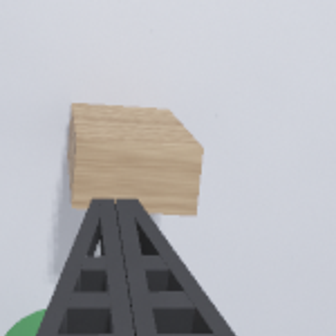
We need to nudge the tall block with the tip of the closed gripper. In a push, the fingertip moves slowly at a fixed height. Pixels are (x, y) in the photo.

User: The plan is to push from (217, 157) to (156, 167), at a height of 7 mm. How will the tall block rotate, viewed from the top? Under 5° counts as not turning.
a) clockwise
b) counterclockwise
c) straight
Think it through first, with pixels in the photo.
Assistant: In the photo, it goes mostly left.
The center of mass is at (126, 152). Projected to the push's height, it's at (119, 136).
The push's line passes below the center of mass.
Pushing left, below the center of mass, turns it clockwise.
Answer: a
